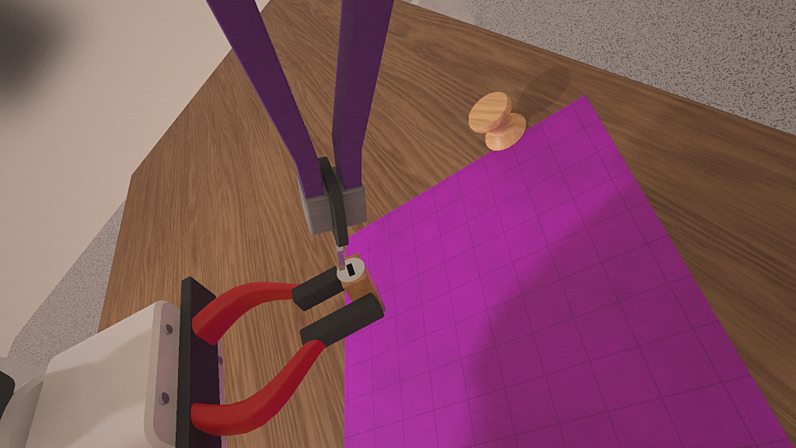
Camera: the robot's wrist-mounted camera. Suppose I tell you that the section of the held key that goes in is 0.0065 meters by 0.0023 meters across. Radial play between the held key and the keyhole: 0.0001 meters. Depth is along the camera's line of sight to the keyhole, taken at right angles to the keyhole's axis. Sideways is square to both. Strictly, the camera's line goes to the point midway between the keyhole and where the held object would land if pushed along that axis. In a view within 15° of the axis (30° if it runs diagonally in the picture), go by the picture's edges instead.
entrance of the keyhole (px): (350, 269)
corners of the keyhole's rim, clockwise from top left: (345, 265), (351, 262), (355, 274), (349, 276)
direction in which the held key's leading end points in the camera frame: [0.00, 0.71, 0.71]
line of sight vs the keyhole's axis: 42°
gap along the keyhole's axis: 9 mm
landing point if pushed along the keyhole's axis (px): (349, 281)
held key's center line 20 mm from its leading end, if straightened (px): (322, 237)
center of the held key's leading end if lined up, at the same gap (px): (342, 257)
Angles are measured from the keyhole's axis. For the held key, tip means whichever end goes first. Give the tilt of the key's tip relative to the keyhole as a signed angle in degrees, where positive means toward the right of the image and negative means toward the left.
-15°
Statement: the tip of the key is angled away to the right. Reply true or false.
false
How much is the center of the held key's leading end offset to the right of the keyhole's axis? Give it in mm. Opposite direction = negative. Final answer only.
-3
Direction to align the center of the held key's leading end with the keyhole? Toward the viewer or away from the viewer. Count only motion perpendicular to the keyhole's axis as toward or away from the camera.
away
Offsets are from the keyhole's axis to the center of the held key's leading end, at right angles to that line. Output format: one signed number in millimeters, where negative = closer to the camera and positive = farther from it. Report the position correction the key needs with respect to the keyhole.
5
